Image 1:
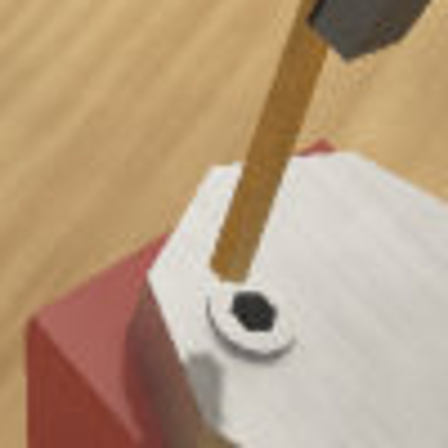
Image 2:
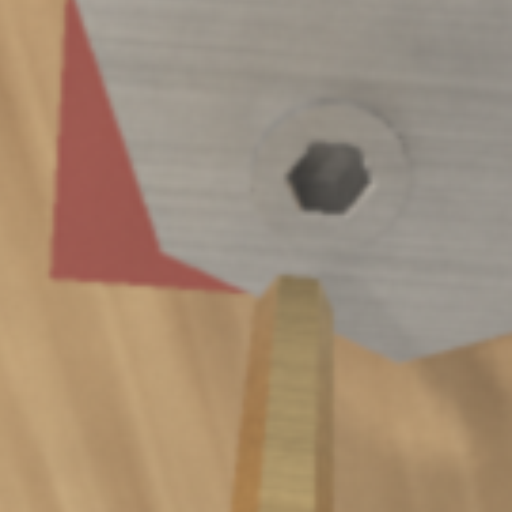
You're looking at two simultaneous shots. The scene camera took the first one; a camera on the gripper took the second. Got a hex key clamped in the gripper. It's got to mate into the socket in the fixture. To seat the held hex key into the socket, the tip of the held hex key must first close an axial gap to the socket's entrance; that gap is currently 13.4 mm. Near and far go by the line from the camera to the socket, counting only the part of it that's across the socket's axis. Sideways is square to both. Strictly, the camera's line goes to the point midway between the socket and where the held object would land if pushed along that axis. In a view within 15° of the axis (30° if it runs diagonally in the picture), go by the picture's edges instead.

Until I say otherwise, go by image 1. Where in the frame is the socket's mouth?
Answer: (254,310)

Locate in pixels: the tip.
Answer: (228,270)

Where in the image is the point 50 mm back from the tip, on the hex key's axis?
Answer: (305,51)

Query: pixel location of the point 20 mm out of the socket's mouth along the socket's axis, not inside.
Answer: (285,239)

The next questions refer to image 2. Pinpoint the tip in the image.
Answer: (294,307)

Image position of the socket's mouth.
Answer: (329,180)

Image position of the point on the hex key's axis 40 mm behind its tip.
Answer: (284,476)

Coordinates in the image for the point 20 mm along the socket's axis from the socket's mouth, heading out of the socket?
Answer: (346,259)

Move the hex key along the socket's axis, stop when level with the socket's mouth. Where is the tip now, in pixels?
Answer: (286,252)

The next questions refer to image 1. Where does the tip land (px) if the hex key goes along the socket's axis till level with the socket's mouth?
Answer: (208,317)

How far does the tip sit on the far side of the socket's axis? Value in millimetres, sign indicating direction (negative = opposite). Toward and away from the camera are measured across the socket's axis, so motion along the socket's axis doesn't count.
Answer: -6.3

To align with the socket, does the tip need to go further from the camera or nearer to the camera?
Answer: further

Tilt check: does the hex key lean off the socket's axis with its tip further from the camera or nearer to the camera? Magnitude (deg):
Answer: nearer, 7°

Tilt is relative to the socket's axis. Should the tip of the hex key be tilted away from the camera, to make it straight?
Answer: Yes

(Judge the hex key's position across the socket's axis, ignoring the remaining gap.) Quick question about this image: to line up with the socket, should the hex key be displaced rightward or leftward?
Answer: It should be displaced rightward.

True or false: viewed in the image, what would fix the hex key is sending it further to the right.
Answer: True

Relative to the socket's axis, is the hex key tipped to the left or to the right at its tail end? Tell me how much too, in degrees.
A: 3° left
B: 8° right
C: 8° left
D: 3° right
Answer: A

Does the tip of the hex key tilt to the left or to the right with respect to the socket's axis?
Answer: right

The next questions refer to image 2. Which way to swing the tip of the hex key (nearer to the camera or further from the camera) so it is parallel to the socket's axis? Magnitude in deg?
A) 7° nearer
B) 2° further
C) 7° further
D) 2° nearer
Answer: A

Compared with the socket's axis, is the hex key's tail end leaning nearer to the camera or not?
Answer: yes
